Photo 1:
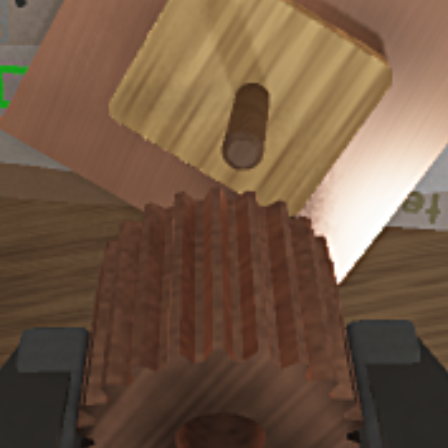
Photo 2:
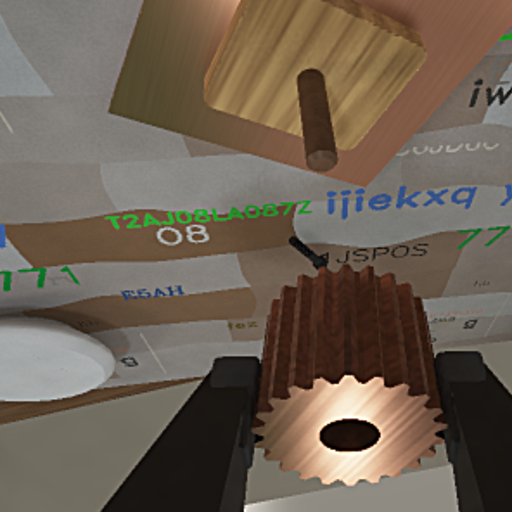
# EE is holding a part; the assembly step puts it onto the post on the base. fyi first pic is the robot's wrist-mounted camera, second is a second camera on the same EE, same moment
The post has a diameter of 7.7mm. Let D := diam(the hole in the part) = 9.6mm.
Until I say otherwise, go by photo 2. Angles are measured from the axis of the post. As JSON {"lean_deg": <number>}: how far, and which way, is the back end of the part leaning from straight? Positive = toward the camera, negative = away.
{"lean_deg": 17}

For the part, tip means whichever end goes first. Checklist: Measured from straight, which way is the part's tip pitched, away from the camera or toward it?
The tip is pitched 17° away from the camera.

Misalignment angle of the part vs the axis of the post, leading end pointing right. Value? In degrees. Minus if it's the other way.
5

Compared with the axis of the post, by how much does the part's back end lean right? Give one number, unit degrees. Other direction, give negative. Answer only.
-5
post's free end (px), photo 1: (242, 153)
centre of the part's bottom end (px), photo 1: (216, 274)
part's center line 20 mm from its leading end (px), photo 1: (219, 414)
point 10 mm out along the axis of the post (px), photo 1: (237, 176)
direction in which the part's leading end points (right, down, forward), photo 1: [-0.02, -0.58, 0.81]
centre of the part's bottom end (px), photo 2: (347, 323)
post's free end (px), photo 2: (322, 165)
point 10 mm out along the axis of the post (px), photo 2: (327, 197)
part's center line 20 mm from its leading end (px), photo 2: (349, 418)
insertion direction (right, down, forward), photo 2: [-0.13, -0.79, 0.60]
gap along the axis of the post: 41.0 mm
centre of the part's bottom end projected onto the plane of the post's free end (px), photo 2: (324, 164)
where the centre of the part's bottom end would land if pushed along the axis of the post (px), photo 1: (240, 155)

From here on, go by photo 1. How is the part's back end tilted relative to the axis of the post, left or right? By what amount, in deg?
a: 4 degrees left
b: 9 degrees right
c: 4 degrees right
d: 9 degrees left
b
